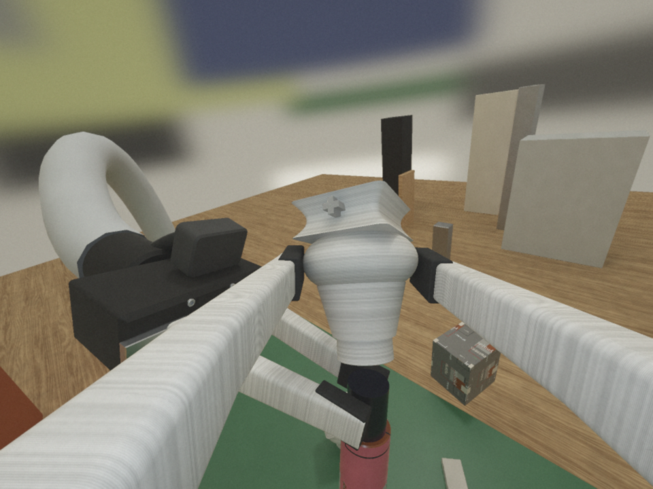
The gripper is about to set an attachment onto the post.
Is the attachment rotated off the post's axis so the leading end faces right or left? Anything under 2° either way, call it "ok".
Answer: Right

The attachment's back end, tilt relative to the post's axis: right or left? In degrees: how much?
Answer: Left, 7°

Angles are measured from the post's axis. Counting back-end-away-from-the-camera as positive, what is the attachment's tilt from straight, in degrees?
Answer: 20 degrees

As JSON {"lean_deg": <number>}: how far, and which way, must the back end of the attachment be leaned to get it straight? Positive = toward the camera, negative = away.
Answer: {"lean_deg": 20}

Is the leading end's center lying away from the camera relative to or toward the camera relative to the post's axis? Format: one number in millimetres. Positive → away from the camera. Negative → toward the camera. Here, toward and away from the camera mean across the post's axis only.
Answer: -7.5
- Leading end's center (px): [365, 358]
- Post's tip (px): [368, 382]
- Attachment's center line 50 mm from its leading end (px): [358, 253]
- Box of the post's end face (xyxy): [347, 368, 389, 397]
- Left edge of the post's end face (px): [347, 379]
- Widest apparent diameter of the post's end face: 42 px
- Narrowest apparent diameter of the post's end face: 28 px
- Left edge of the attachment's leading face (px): [337, 358]
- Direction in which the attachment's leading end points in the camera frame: [0.04, 0.98, -0.17]
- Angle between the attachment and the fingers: 111°
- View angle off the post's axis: 52°
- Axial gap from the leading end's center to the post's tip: 18.3 mm
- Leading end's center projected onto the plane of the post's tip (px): [363, 392]
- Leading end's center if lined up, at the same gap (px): [370, 349]
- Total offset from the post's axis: 7.8 mm
